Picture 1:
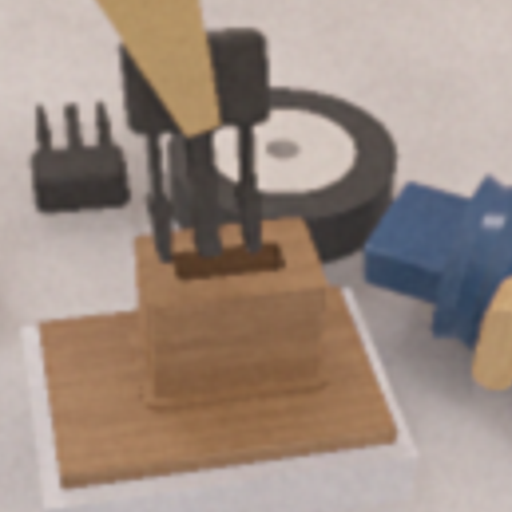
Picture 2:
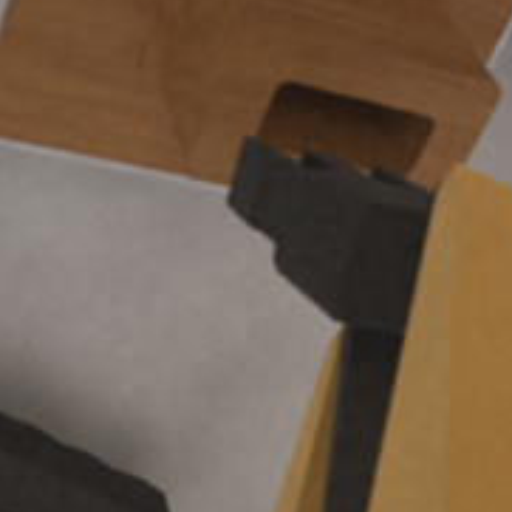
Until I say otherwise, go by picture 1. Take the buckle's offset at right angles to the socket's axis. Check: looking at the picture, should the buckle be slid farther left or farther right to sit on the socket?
Farther right

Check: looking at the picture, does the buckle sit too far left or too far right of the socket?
Too far left

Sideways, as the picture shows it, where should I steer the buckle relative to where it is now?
Further right

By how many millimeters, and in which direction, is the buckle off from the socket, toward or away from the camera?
5.3 mm toward the camera

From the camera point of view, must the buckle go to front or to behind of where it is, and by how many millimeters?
To behind, 5.3 mm

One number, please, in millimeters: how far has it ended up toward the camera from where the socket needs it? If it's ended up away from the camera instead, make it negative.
+5.3 mm

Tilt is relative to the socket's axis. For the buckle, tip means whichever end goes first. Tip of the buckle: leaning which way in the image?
Right

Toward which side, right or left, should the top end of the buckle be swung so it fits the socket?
right

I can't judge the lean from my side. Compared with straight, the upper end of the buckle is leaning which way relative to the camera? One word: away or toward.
away

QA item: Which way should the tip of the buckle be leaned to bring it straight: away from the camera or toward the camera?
The tip should be leaned 20° away from the camera.

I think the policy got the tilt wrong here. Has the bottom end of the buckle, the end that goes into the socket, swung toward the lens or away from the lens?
toward

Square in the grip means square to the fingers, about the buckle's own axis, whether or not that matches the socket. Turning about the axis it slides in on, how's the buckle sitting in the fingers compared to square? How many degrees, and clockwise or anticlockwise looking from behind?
3 degrees clockwise

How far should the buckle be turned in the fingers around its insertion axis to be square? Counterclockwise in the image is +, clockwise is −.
3°
